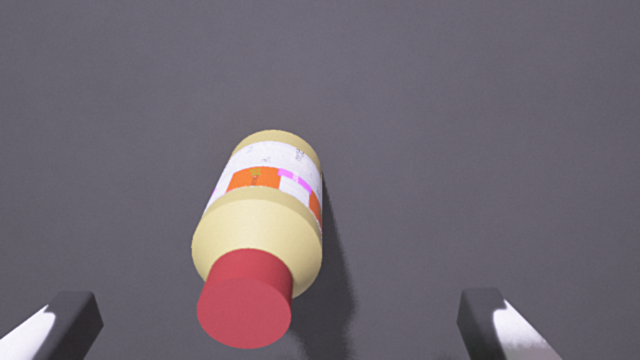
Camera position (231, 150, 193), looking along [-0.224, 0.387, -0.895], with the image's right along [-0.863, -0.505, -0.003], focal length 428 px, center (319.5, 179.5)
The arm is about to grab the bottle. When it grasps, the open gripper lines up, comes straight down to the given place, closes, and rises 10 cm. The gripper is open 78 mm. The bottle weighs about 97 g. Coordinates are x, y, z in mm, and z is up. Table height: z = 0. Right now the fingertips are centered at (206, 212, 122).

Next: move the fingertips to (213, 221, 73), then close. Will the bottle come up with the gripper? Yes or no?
No
